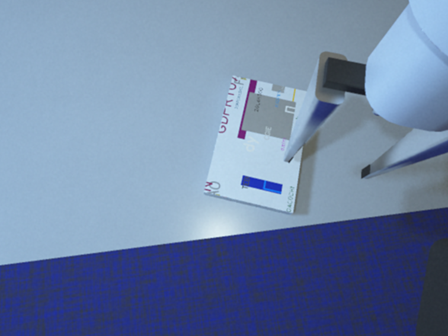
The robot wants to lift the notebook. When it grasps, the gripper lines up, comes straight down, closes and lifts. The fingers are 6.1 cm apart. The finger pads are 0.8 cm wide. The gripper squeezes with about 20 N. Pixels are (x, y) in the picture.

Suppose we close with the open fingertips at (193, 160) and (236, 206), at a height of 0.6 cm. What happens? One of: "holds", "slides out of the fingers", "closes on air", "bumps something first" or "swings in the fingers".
slides out of the fingers
